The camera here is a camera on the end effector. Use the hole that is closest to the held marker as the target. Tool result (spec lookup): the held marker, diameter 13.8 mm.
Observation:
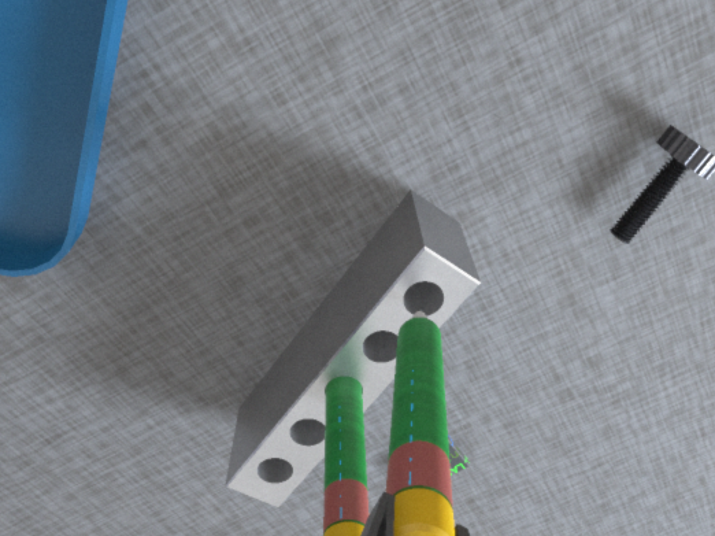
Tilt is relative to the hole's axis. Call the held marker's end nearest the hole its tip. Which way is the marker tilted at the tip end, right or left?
Right
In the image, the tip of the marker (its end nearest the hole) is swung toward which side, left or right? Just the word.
right
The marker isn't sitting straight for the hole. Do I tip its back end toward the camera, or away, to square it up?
Away
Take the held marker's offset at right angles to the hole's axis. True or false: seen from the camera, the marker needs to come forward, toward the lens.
True
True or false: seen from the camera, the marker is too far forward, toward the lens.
False
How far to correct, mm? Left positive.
-2.2 mm
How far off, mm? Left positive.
2.2 mm
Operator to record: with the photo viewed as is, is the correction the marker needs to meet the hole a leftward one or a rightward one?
Rightward
